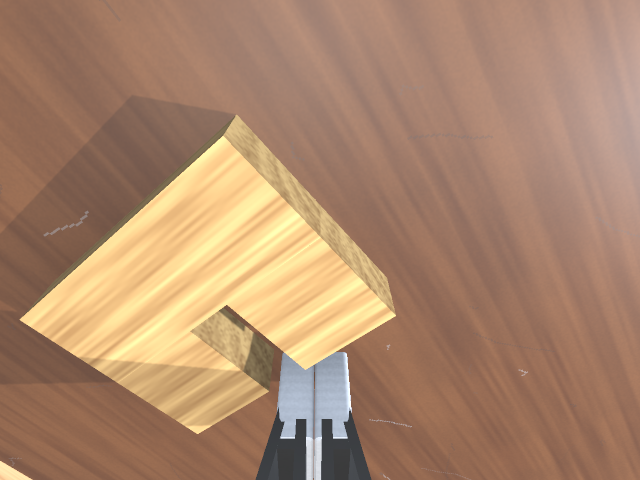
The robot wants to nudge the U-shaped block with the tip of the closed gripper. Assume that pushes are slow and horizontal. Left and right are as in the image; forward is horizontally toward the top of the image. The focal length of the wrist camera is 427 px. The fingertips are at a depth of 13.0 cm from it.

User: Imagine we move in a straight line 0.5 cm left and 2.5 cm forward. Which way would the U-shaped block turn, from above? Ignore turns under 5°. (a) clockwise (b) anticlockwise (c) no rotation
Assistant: b
